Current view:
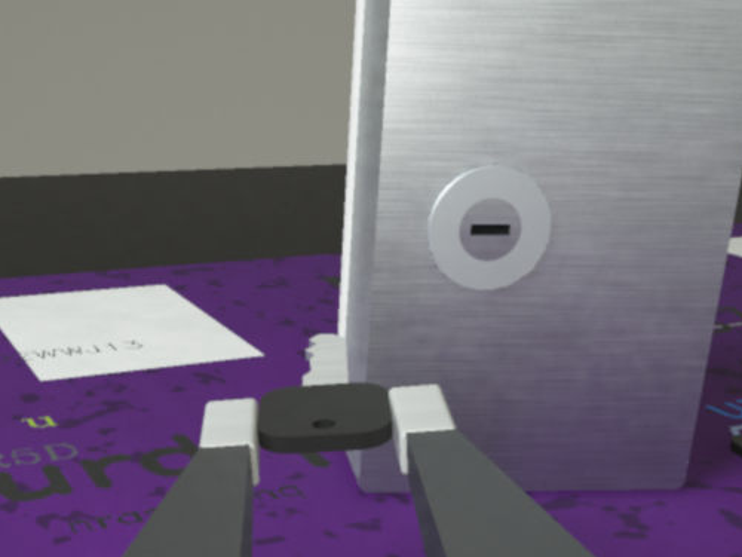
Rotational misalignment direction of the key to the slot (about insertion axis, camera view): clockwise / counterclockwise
counterclockwise
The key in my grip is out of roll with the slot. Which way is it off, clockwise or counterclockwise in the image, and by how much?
Counterclockwise, by 6.5°.
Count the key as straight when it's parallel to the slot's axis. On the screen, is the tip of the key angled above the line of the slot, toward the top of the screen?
Yes
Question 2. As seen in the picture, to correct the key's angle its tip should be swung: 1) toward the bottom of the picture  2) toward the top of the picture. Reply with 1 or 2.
1
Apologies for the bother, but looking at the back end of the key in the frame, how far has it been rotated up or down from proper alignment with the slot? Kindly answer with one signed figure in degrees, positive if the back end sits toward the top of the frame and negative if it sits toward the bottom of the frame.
-1.6°
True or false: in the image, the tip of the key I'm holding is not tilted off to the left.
True
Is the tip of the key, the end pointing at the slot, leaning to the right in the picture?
Yes
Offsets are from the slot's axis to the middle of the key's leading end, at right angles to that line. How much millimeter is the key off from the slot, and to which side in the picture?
43.6 mm to the left
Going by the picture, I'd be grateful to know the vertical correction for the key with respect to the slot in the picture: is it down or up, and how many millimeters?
Up, 15.8 mm
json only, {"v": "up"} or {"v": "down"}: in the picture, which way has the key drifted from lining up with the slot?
{"v": "down"}
